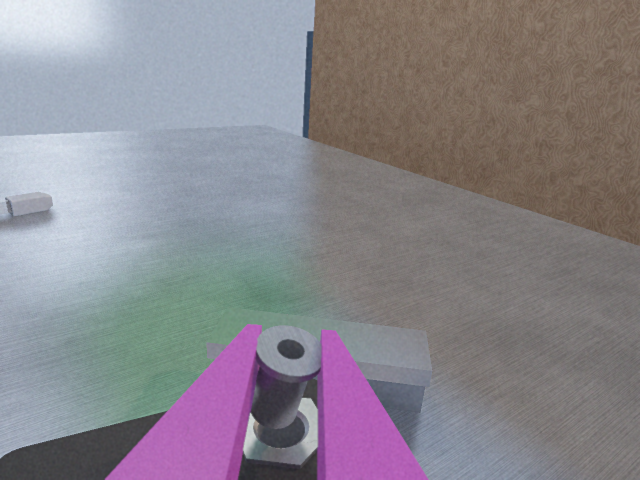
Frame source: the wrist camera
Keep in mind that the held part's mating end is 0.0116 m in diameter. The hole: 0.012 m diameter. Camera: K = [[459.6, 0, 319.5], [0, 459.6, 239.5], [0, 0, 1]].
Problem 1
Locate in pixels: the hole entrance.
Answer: (281, 426)
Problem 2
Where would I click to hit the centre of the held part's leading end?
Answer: (273, 408)
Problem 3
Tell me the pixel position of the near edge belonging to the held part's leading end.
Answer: (271, 428)
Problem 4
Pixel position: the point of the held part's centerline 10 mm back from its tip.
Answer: (281, 379)
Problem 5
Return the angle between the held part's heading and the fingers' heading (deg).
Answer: 80.5
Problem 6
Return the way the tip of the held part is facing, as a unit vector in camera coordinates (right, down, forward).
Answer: [-0.25, 0.85, 0.47]
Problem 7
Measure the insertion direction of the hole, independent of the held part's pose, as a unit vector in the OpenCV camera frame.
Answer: [-0.06, 0.92, 0.38]
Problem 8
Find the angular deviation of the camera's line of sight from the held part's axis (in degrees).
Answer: 41.3
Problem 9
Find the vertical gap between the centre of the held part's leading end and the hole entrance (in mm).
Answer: 7
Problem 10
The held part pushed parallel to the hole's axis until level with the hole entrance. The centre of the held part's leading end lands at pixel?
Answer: (272, 429)
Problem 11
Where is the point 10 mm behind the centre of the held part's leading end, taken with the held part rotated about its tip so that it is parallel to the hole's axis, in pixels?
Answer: (274, 374)
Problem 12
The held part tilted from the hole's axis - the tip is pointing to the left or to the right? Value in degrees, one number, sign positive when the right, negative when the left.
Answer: -10.7
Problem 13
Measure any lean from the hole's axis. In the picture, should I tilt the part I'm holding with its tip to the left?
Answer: No
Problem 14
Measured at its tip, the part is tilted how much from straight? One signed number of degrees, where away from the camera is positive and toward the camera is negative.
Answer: +7.0°
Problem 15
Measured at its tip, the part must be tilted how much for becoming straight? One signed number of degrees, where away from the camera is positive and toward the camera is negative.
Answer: -7.0°
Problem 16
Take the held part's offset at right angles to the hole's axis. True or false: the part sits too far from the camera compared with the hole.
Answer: False
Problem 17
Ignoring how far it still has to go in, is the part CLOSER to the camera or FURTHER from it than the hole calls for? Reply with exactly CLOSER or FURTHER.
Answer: CLOSER
